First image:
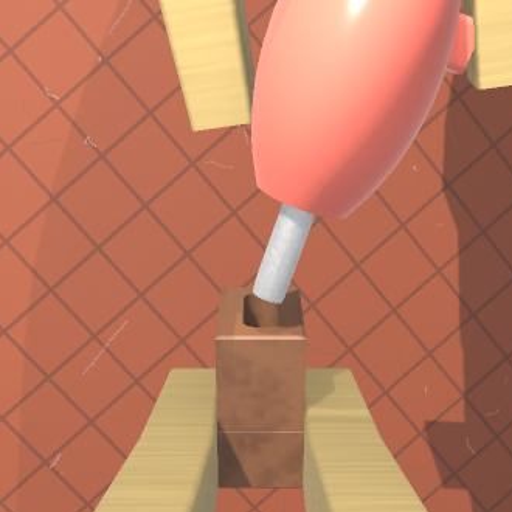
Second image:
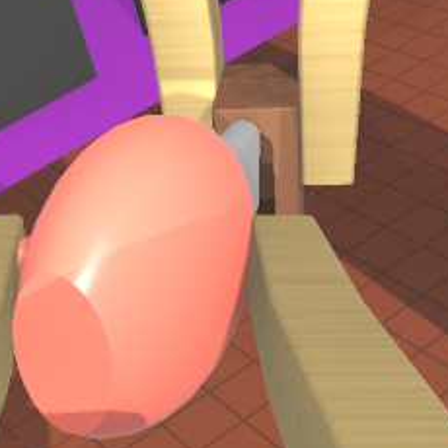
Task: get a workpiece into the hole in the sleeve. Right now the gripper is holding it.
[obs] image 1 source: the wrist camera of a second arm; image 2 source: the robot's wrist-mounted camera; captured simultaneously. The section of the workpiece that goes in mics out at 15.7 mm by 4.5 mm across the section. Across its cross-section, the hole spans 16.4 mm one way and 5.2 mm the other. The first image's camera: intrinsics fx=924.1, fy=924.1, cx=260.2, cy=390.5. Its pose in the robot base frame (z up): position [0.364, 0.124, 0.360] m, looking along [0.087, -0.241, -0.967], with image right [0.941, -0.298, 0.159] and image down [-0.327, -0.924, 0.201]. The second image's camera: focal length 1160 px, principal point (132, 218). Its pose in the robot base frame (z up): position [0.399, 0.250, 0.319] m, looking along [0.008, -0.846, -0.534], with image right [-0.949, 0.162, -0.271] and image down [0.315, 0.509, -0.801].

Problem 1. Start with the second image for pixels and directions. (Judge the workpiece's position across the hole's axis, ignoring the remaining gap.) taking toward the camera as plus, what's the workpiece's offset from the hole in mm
+4.2 mm

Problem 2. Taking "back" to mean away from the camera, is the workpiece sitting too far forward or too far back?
too far forward

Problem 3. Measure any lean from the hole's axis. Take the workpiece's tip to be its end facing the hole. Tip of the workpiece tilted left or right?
Right

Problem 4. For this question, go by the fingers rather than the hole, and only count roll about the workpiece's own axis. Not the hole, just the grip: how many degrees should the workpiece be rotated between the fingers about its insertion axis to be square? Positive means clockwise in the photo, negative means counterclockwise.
3°

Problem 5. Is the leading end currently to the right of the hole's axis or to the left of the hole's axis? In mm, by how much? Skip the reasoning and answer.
Left, 2.1 mm

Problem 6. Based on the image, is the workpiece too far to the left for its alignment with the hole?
Yes

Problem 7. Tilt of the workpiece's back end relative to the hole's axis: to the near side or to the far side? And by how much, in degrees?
Far side, 7 degrees

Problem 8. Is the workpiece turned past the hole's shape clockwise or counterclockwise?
clockwise
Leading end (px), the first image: (269, 288)
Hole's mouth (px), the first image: (260, 309)
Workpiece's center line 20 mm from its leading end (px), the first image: (318, 153)
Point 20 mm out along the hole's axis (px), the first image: (260, 174)
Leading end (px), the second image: (245, 167)
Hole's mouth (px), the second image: (257, 183)
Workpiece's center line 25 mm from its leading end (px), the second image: (170, 244)
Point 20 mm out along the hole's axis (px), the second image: (249, 239)
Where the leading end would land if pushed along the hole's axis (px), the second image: (247, 155)
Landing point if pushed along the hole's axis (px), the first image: (269, 319)
